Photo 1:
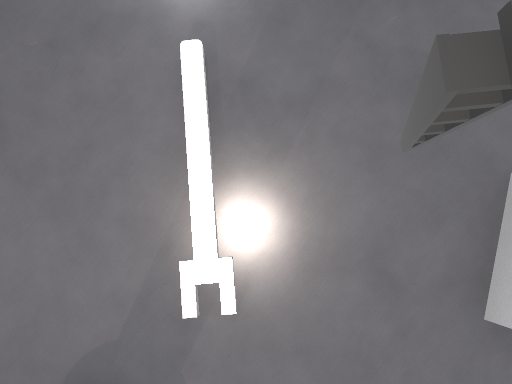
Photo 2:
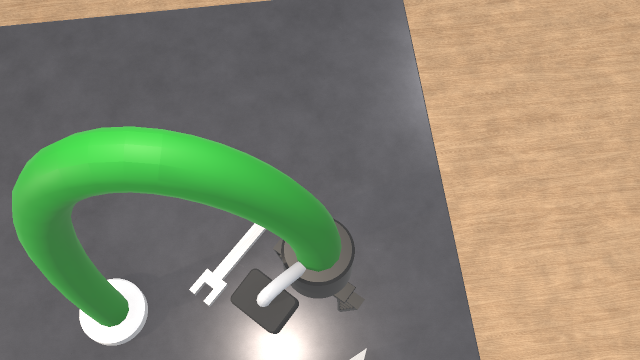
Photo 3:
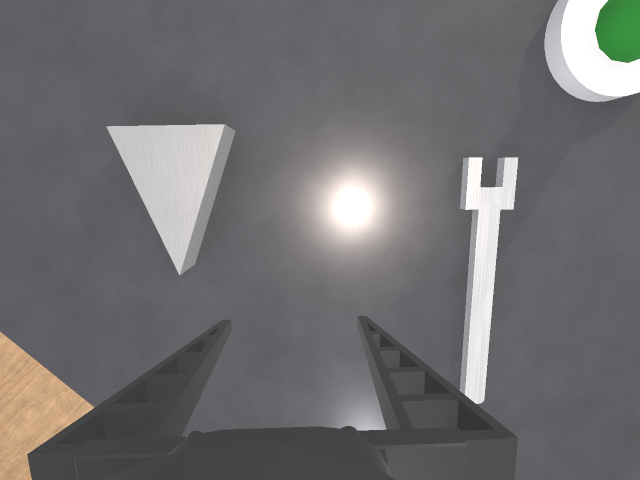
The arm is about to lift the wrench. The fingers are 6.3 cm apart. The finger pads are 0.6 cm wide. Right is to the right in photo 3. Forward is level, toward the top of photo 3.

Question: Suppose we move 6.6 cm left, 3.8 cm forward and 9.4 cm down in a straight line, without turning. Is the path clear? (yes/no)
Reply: no
